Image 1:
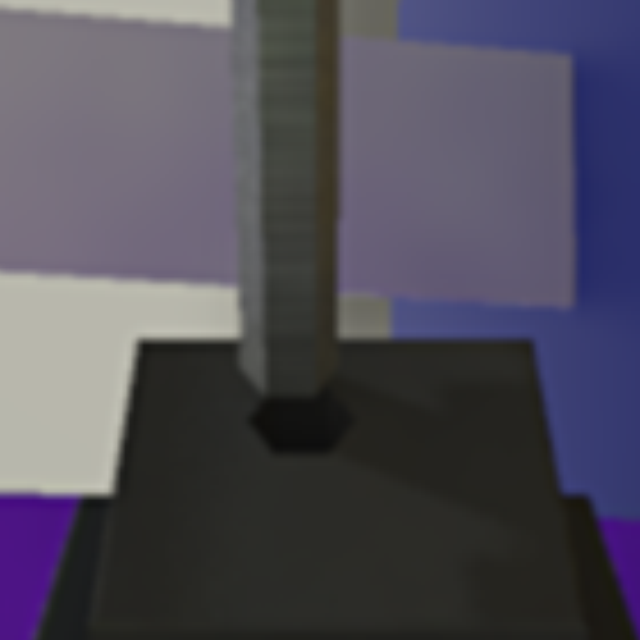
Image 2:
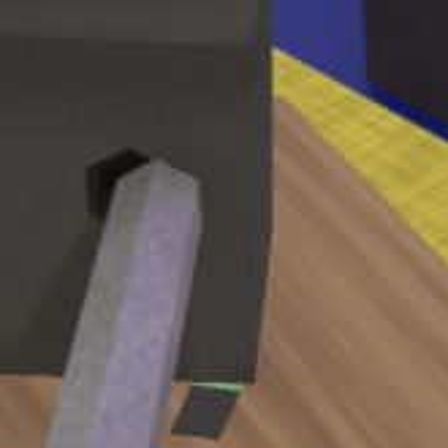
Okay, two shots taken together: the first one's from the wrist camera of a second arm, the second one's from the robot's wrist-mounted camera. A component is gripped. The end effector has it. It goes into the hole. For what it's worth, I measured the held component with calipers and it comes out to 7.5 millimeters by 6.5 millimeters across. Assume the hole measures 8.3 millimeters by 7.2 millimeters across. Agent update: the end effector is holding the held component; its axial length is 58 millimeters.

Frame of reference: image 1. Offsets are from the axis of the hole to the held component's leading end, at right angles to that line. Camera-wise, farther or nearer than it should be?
Farther
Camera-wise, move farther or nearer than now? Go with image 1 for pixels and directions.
Nearer
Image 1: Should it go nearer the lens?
Yes
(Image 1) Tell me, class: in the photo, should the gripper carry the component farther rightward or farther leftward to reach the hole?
It should carry it farther rightward.
